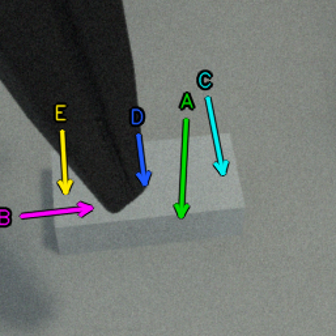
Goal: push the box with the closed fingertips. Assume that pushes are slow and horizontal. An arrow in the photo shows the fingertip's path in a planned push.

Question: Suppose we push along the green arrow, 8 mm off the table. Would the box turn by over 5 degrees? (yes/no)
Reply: yes
